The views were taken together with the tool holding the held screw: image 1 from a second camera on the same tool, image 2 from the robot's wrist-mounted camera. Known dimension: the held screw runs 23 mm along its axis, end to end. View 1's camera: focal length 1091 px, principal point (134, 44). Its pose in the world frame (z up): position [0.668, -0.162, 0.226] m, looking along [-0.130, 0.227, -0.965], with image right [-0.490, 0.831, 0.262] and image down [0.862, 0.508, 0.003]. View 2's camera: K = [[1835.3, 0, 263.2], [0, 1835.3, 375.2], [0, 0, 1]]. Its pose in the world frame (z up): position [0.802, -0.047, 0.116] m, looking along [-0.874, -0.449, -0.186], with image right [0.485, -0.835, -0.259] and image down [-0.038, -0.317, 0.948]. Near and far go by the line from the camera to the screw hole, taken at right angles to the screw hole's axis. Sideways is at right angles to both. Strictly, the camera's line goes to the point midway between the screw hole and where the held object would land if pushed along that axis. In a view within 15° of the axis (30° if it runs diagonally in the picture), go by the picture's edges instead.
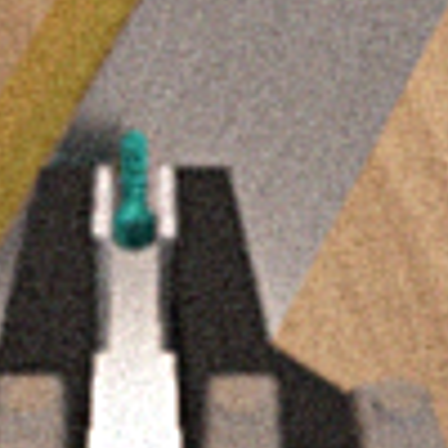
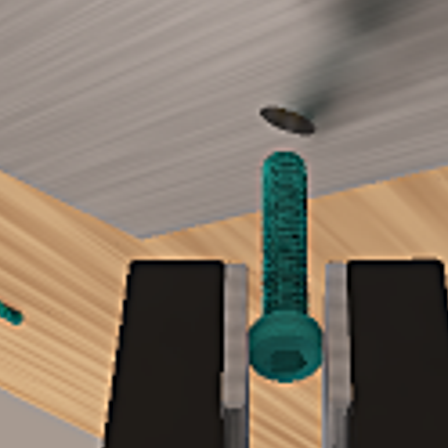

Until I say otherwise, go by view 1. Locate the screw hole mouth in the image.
(132, 166)
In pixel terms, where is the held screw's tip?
(134, 140)
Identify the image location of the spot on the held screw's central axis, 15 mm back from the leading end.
(134, 199)
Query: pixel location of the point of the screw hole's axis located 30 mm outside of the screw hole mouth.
(207, 201)
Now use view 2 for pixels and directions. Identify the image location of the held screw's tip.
(284, 165)
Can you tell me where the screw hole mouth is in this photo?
(288, 121)
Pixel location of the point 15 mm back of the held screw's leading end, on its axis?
(285, 290)
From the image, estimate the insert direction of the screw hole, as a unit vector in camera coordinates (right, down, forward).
[0.32, -0.92, 0.22]
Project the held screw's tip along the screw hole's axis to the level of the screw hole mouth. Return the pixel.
(293, 140)
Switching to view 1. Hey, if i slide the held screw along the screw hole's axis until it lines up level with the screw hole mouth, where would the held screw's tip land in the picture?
(129, 138)
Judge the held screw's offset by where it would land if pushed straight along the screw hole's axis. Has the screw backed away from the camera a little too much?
No
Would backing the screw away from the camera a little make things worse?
No
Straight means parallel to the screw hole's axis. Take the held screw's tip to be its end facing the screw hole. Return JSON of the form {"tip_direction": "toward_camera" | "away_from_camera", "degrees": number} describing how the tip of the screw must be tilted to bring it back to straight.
{"tip_direction": "toward_camera", "degrees": 6}
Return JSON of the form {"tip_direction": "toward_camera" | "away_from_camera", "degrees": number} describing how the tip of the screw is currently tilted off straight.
{"tip_direction": "away_from_camera", "degrees": 6}
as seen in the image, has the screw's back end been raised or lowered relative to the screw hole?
it's been lowered.
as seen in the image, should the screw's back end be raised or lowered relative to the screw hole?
it should be raised.
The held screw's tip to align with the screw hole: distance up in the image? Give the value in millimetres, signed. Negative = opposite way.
-3.8
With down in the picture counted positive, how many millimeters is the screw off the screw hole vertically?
-3.8 mm
